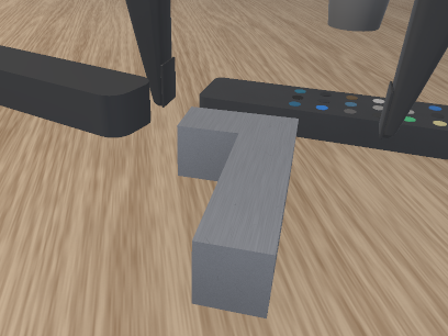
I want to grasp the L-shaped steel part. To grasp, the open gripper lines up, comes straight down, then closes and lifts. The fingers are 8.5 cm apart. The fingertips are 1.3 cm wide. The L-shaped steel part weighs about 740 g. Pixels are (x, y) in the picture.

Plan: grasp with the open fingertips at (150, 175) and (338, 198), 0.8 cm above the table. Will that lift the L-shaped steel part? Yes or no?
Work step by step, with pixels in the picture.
Way in: clear.
The fingers overlap it by 1.9 cm from their tips.
Width at the pads: 2.5 cm
Once gripped, the pads press on it head-on.
Weight: about 740 g
Center of mass: (244, 181), 0.6 cm horizontally from the middle of where it's gripped
The pads can hold that.
Answer: Yes
